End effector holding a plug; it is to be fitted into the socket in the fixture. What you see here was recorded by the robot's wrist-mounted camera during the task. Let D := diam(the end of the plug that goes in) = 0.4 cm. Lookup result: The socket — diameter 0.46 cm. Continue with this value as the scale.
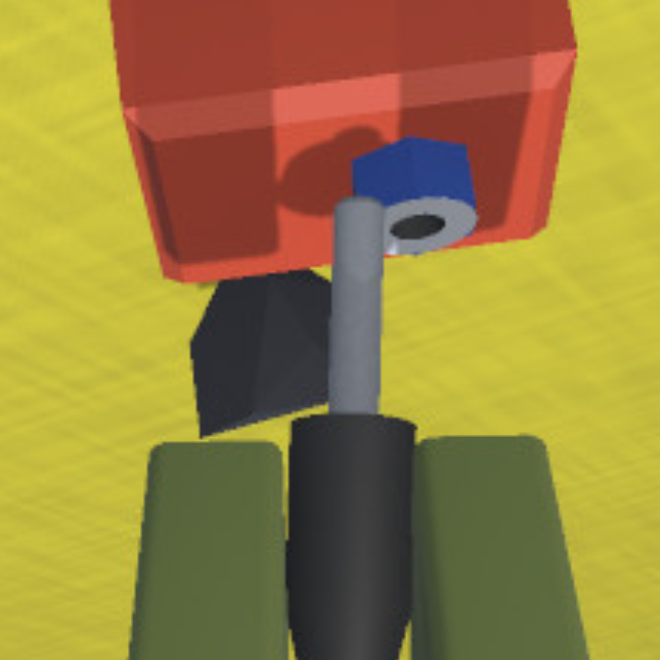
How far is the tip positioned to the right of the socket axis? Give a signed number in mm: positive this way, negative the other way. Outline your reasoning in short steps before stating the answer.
Tip at (359, 201), socket at (417, 226)
Gap along the axis ≈ 0.5 mm
Pushed straight in, it lands at (358, 195)
Its miss has a component of 53.5 px to the left
Scale that way ≈ 12.43 px/mm
Offset = 53.5 / 12.43 = 4.3 mm
So: -4.3
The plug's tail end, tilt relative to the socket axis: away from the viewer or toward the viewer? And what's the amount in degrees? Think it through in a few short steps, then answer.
If it were straight, the plug would be seen about 63° from end-on
It's seen about 72° from end-on
Its tail end leans 72 - 63 = 9° away from the viewer, so its tip points toward the viewer
So: away, 9°
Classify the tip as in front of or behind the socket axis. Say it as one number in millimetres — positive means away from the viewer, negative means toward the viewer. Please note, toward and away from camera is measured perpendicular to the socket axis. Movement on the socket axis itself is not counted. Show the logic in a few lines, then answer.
Tip at (359, 201), socket at (417, 226)
Gap along the axis ≈ 0.5 mm
Pushed straight in, it lands at (358, 195)
Its miss has a component of 40.5 px toward the viewer
Scale that way ≈ 5.64 px/mm
Offset = 40.5 / 5.64 = 7.2 mm
So: -7.2
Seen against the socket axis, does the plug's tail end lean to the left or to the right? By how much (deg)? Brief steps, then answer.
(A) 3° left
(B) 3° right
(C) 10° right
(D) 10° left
Tip at (359, 201)
30 mm back along its center line: (349, 579)
If it were straight, that would be at (415, 561)
The difference has a component of 70.1 px to the left
At about 13.22 px/mm, that's 70.1 / 13.22 = 5.3 mm
Its tail end leans asin(5.3 / 30) = 10° that way, so its tip points to the right
So: D
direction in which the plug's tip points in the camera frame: [0.03, -0.99, 0.13]
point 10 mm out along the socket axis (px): (436, 337)
